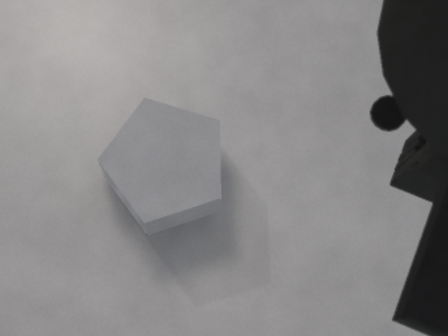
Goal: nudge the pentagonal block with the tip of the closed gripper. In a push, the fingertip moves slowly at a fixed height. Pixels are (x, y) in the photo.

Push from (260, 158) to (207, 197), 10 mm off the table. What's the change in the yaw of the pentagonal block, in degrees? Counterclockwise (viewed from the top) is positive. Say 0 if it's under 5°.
-22
